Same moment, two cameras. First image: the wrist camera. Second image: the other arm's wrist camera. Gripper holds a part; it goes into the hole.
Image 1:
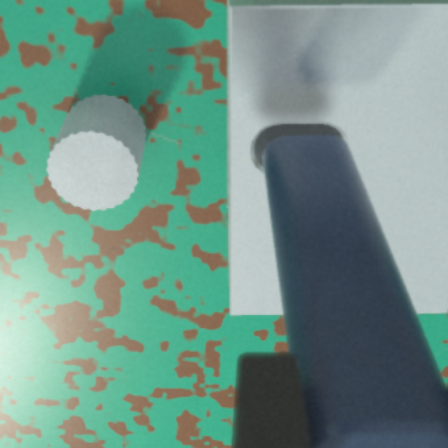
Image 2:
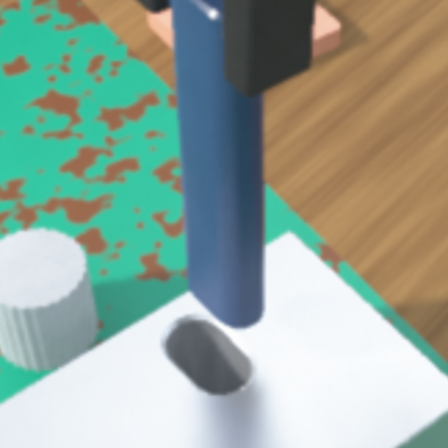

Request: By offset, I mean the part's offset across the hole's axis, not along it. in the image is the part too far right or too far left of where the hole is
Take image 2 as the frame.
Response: too far right
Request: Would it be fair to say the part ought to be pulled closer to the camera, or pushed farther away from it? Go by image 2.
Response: pulled
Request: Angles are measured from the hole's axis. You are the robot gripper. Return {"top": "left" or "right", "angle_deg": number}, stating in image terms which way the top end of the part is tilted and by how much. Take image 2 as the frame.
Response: {"top": "right", "angle_deg": 2}
